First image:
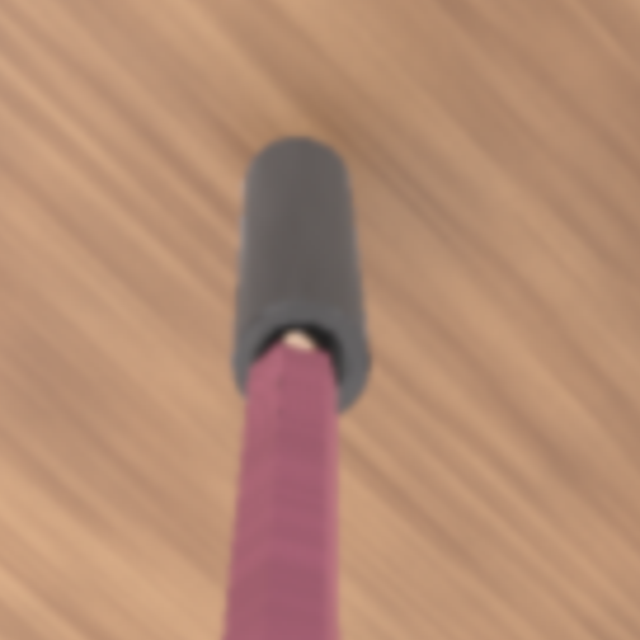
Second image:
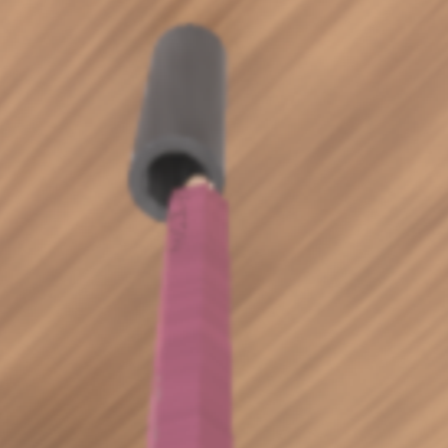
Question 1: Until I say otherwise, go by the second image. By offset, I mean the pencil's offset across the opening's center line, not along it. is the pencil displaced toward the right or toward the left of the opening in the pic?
toward the right

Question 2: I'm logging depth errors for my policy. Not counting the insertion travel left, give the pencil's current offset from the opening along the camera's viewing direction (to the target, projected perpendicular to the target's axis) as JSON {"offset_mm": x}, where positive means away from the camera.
{"offset_mm": -1.0}

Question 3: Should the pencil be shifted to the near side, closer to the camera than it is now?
No

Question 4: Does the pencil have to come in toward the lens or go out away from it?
out
